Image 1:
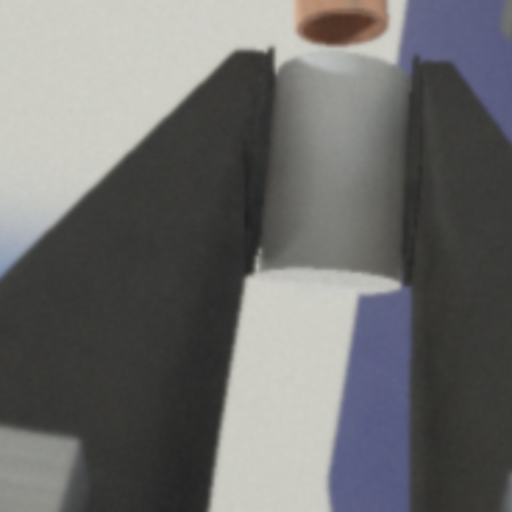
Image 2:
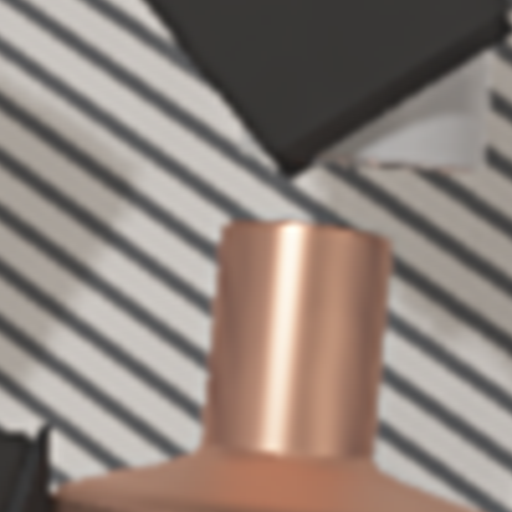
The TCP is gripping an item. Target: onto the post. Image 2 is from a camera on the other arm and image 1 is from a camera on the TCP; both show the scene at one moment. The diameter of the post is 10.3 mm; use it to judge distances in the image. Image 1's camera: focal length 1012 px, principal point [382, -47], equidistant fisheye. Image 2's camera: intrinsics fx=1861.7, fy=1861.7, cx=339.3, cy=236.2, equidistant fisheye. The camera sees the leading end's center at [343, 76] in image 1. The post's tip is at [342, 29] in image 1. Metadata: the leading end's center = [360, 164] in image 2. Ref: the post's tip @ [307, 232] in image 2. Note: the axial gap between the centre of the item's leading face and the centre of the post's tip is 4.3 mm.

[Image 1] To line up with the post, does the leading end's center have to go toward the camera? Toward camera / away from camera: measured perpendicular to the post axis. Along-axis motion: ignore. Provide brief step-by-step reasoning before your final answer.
Image 1: leading end at [343, 76], post at [342, 29]
Image 2: leading end at [360, 164], post at [307, 232]
Let g be the gap along the axis, d the offset away from image 1's camera, and s the offset to the right in image 1
s ≈ -0.2 mm
In image 1 it looks 5.1 mm out along the axis: 0.92 g + 0.4 d = 5.1
In image 2 it looks 2.8 mm across the axis (right is positive): 1.0 d = 2.8
Solving: g = 4.3 mm, d = 2.8 mm
So: Yes
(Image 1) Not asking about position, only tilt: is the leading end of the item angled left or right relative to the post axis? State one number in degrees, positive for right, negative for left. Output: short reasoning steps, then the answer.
Leading end at [343, 76]
20 mm back along its center line: [330, 257]
If it were straight, that would be at [354, 257]
The difference has a component of 23.9 px left
At about 9.79 px/mm, that's 23.9 / 9.79 = 2.4 mm
Its back end leans asin(2.4 / 20) = 7° that way, so its leading end points right
So: 7
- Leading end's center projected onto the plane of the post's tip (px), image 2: [354, 235]
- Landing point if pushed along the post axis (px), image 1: [341, 39]
